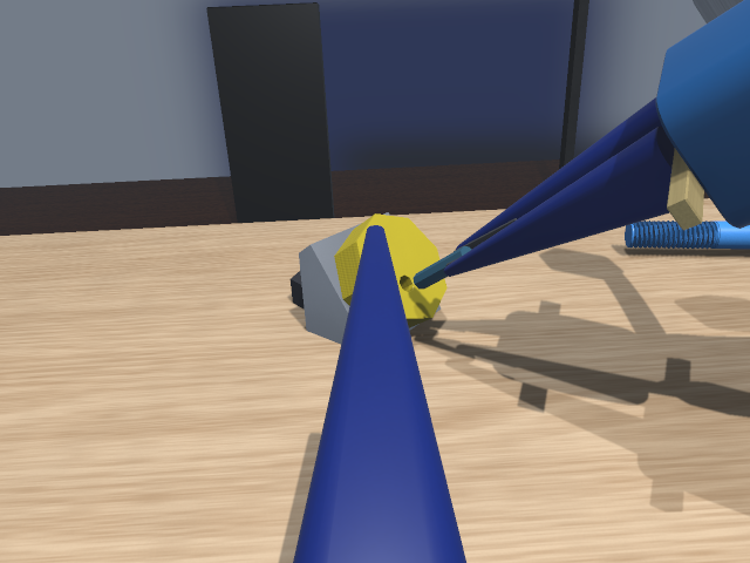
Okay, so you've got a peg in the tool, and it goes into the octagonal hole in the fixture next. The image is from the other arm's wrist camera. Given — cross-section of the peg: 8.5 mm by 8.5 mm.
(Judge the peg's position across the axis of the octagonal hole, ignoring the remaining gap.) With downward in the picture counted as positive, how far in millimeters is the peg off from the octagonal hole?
+2.3 mm

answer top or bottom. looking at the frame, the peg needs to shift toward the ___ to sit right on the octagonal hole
top

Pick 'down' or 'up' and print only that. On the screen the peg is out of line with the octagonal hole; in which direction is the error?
down

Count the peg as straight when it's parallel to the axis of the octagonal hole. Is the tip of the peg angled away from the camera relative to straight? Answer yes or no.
yes
